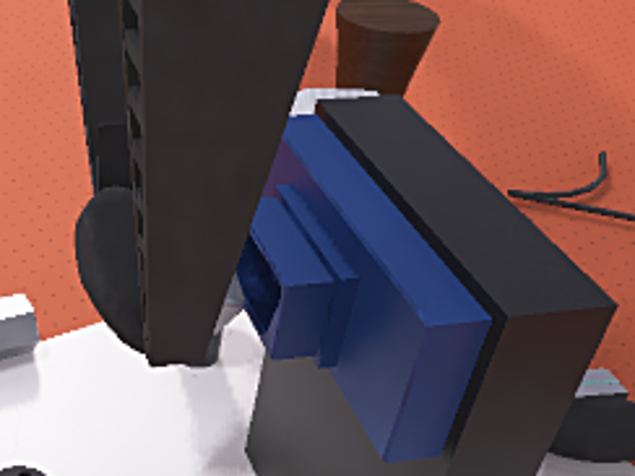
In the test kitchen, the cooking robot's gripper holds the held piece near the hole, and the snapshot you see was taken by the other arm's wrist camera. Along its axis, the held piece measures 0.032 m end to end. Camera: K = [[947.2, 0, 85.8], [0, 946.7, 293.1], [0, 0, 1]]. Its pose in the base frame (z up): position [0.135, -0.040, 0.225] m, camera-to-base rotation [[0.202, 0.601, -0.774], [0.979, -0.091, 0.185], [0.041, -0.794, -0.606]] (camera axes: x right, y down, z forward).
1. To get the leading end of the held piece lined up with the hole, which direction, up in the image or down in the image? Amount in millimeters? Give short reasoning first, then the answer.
Leading end at (217, 284), hole at (251, 278)
Gap along the axis ≈ 7.5 mm
Pushed straight in, it lands at (249, 281)
Its miss has a component of 3.5 px down in the image
Scale that way ≈ 4.5 px/mm
Offset = 3.5 / 4.5 = 0.8 mm
Answer: Up, 0.8 mm
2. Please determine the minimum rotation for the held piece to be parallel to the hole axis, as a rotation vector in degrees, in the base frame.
[20, 0, 2]
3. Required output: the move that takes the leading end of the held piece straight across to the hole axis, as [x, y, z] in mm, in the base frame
[1.0, 0.0, 1.8]
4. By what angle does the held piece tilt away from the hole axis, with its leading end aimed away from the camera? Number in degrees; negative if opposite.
11
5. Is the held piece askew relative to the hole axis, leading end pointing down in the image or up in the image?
Down
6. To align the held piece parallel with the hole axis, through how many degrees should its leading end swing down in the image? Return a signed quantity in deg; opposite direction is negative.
-16
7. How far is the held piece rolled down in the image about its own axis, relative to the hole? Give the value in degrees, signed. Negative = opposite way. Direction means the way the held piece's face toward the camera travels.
7
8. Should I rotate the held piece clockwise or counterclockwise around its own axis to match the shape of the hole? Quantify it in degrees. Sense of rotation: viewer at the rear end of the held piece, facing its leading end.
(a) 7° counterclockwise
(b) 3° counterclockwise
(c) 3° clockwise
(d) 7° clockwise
a
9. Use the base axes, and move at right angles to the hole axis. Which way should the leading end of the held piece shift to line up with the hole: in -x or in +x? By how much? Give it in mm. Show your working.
Move down in the image ≈ -0.8 mm, along [0.62, 0.00, -0.79]
Move away from the camera ≈ -1.9 mm, along [-0.79, 0.00, -0.62]
x: -0.8 × 0.62 + -1.9 × -0.79 = 1.0 mm
Answer: +x, 1.0 mm
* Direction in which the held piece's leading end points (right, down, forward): [0.91, 0.20, 0.36]
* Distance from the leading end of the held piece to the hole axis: 2.0 mm
